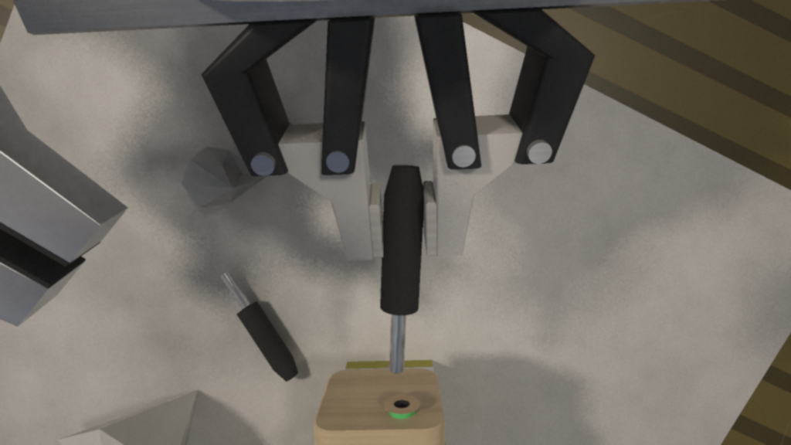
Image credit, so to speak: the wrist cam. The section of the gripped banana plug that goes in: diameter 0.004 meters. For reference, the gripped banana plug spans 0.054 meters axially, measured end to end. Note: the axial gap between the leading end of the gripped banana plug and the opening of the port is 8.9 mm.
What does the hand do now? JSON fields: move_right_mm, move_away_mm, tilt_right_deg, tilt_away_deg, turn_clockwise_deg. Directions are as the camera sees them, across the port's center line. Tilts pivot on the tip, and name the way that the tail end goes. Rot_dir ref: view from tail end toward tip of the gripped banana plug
{"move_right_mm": 1.2, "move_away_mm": -0.6, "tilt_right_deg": -4, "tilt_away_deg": 6, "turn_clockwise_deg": 0}

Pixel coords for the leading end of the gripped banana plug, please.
[396, 371]

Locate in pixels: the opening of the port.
[401, 404]

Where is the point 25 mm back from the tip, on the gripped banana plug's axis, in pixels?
[400, 281]

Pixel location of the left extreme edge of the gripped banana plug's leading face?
[391, 370]

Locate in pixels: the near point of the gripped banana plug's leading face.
[396, 373]

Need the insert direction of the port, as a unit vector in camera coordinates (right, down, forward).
[0.03, 0.99, 0.12]

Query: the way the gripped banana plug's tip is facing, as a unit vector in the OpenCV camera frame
[-0.04, 0.97, 0.22]

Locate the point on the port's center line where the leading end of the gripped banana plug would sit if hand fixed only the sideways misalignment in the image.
[400, 371]

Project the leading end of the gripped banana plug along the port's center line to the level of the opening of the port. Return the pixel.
[397, 403]
